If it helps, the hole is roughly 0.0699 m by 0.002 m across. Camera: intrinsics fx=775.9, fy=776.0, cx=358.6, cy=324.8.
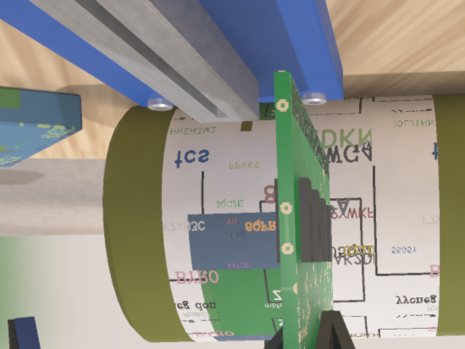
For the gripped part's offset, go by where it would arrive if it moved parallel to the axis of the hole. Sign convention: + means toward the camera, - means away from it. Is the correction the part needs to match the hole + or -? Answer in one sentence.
The correction is +.
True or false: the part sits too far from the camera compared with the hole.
True
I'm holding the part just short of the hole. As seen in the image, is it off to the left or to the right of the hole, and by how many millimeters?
To the right, 19.2 mm
